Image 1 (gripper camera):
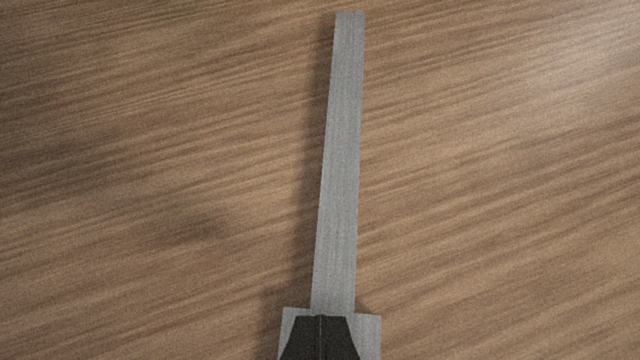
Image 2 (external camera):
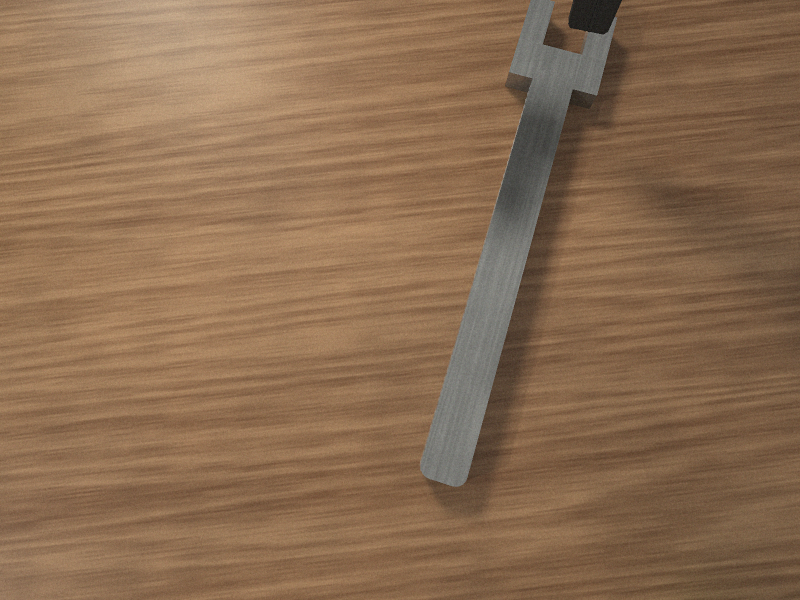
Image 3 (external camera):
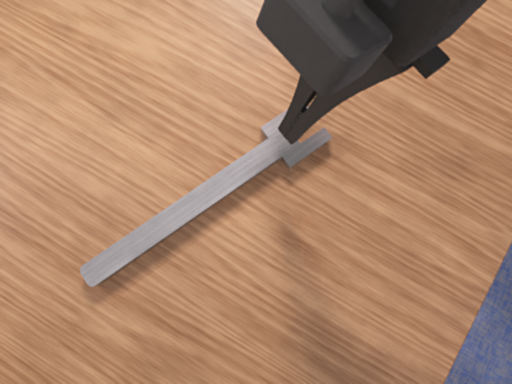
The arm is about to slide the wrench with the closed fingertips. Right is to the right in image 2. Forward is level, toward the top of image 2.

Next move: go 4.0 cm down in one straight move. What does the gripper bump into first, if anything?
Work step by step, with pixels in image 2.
Path of the gripper's tip: (586, 28) to (562, 82)
Height above the table: 4.7 cm to 0.8 cm
After 3.5 cm, a finger hits the wrench at (564, 73).
Answer: The wrench
